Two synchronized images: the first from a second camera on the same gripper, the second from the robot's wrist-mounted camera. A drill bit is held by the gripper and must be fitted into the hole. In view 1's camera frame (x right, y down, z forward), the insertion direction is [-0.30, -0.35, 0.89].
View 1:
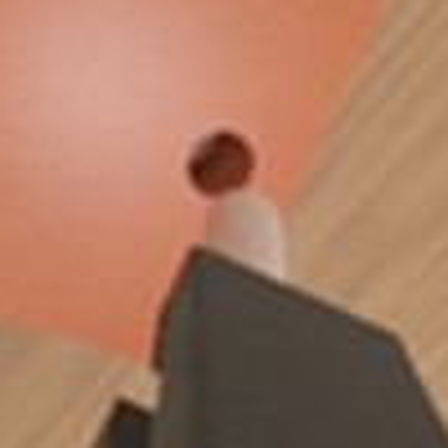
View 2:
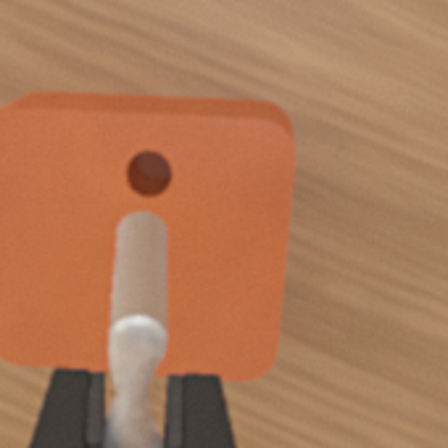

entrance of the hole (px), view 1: (221, 165)
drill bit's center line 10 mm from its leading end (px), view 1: (241, 250)
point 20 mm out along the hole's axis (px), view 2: (137, 194)
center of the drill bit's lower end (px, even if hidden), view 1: (241, 225)
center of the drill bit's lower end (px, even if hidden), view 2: (142, 231)
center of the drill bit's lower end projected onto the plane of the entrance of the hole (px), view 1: (182, 166)
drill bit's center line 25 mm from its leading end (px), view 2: (139, 307)
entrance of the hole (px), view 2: (148, 174)
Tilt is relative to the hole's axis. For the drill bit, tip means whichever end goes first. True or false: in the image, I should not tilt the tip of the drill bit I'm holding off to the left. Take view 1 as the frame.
False
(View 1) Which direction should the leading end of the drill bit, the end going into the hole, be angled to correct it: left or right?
left
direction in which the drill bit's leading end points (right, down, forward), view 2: [0.03, -0.66, 0.75]
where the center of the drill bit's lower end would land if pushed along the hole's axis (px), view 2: (157, 199)
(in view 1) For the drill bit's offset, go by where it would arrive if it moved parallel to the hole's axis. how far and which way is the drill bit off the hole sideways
6 mm left
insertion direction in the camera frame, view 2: [0.13, -0.42, 0.90]
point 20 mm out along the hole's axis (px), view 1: (266, 206)
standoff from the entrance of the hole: 27 mm
